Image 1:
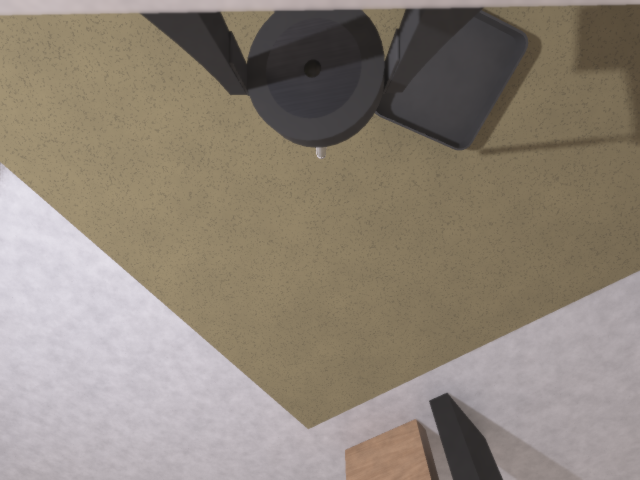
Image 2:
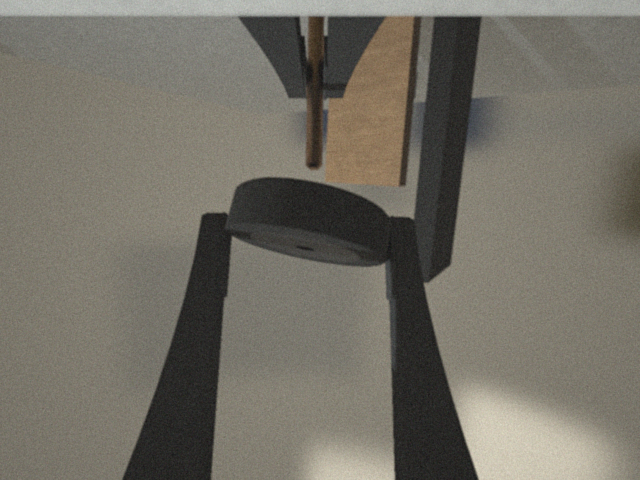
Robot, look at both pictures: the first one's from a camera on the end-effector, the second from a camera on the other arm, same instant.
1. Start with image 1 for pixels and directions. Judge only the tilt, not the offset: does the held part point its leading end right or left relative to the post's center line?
Right
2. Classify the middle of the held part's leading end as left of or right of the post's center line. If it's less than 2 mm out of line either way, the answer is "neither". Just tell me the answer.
neither
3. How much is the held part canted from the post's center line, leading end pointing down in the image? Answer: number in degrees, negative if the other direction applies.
5
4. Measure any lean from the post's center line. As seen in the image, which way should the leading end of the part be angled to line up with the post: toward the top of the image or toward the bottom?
top
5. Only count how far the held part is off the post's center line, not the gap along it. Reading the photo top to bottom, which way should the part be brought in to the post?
Toward the bottom
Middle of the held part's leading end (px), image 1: (319, 83)
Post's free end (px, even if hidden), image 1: (320, 105)
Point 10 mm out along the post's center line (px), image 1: (319, 97)
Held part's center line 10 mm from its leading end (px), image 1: (312, 69)
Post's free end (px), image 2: (313, 169)
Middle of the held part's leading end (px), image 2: (313, 209)
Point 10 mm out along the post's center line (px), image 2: (313, 205)
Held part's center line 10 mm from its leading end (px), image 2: (305, 247)
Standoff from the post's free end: 11.5 mm
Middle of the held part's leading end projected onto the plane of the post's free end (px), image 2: (314, 164)
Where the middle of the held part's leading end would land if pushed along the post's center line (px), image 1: (320, 94)
